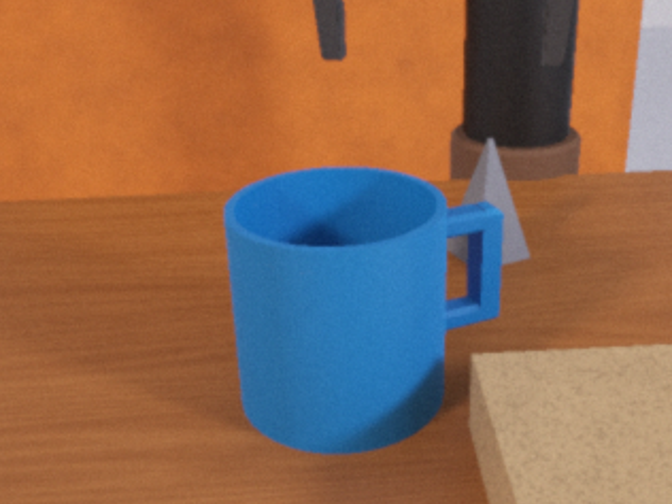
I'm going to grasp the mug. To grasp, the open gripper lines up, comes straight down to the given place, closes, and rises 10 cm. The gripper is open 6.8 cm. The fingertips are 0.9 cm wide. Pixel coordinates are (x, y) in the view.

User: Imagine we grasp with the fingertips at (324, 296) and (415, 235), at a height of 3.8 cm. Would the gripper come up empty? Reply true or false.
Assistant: false
